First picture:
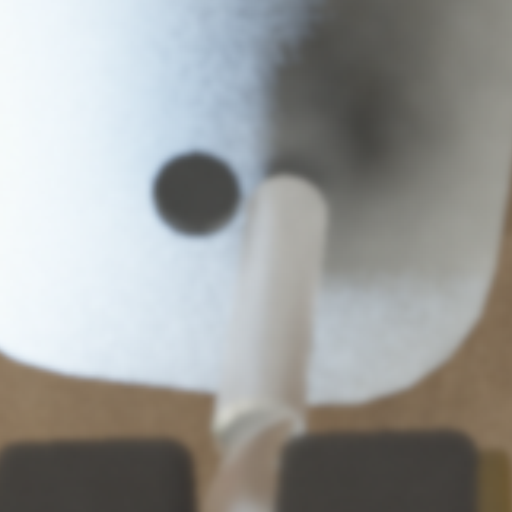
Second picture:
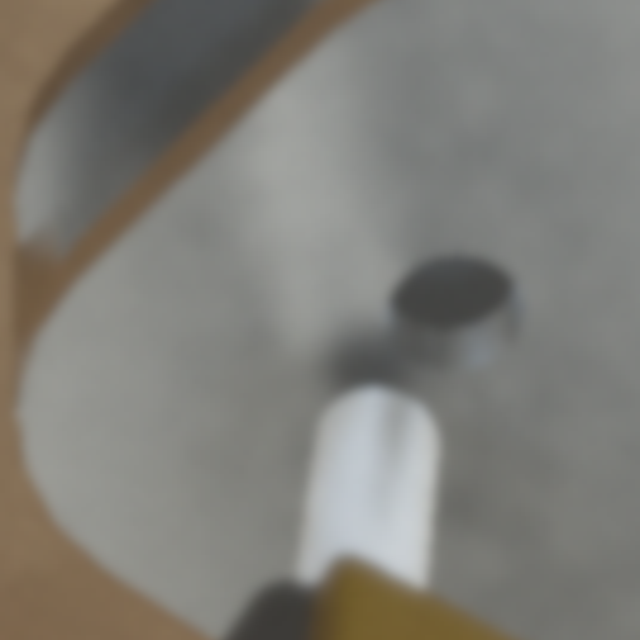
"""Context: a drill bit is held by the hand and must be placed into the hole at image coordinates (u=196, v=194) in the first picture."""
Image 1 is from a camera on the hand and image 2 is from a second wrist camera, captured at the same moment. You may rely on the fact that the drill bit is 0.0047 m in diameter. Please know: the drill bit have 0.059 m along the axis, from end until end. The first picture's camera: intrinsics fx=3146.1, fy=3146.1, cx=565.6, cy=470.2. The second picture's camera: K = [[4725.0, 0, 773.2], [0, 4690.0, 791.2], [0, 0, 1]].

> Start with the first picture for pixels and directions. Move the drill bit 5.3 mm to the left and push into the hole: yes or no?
No. Tilt the drill bit's tail end 2.2° to the right and 10.5° toward the viewer, pivoting on its leading end. Then make that move, and push it straight in.
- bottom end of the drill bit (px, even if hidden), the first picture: [286, 209]
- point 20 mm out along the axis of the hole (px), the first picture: [184, 299]
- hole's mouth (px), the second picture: [455, 313]
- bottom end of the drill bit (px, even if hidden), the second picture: [377, 437]
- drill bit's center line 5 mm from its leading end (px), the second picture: [370, 496]
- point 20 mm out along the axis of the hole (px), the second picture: [500, 621]
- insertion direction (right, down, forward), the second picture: [-0.13, -0.64, 0.76]
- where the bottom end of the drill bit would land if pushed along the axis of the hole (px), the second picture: [373, 405]
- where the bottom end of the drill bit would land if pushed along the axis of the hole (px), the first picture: [286, 198]

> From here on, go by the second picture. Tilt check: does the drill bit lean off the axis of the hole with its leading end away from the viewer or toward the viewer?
away
